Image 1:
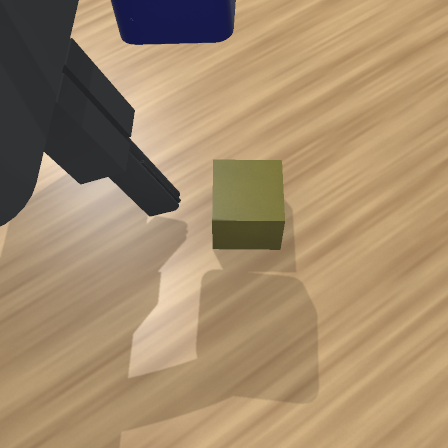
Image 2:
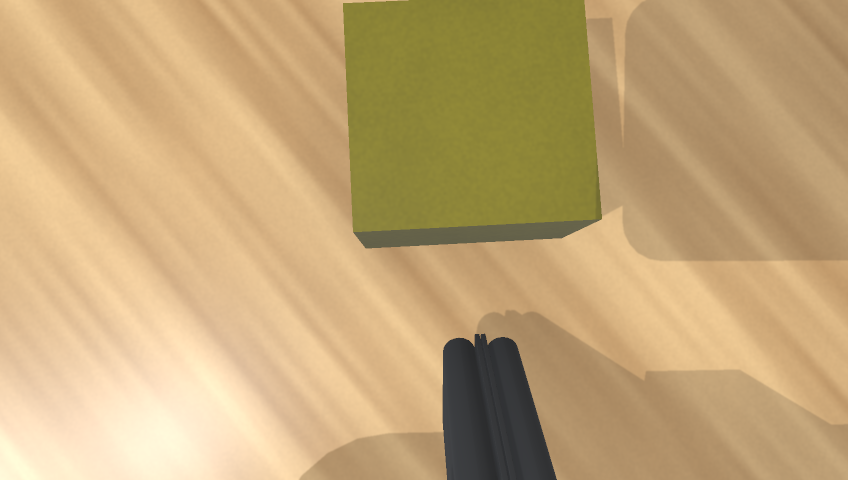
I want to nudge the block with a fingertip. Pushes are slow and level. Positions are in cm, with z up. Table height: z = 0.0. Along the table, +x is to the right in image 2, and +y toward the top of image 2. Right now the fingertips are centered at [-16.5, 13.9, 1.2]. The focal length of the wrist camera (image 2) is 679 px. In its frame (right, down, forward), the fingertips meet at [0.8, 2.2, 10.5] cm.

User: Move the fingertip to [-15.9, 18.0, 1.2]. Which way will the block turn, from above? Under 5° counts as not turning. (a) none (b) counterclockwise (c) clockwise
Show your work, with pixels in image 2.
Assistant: The push goes from [478, 382] to [512, 120].
In image 2, it goes mostly up.
The center of mass is at [463, 133].
The push's line passes right of the center of mass.
Pushing up, right of the center of mass, turns it counterclockwise.
Answer: b

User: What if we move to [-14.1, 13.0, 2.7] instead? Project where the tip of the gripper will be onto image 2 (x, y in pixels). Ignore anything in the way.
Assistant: [673, 460]
